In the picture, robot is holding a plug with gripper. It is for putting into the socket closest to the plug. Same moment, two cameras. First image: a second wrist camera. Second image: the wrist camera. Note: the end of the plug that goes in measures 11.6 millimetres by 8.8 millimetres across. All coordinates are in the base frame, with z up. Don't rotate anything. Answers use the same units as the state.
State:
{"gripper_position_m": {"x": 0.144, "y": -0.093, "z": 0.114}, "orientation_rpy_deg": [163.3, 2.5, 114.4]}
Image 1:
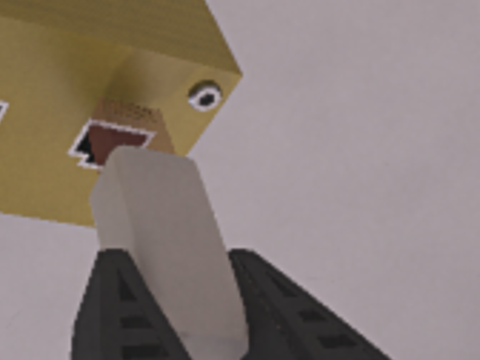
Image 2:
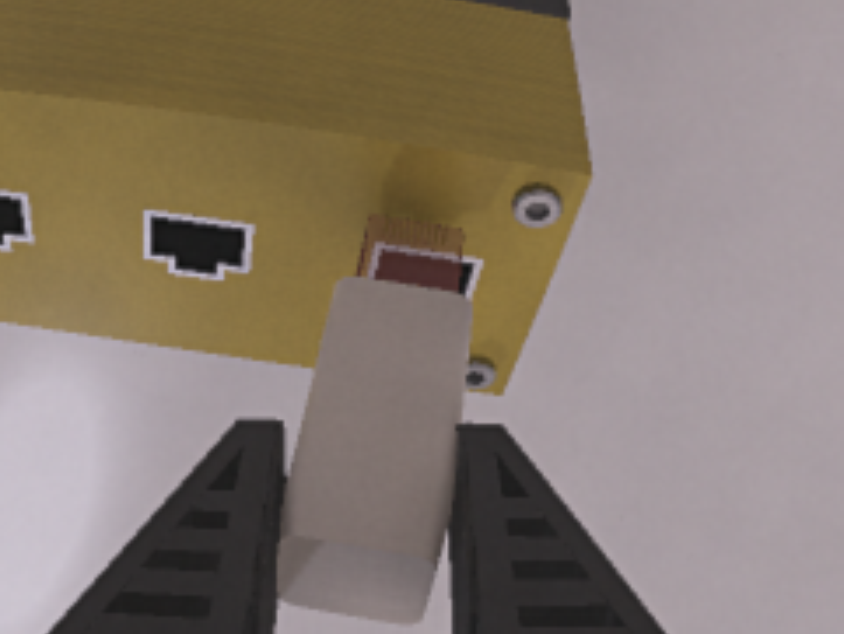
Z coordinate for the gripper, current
0.114
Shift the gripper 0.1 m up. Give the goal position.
{"x": 0.144, "y": -0.093, "z": 0.214}
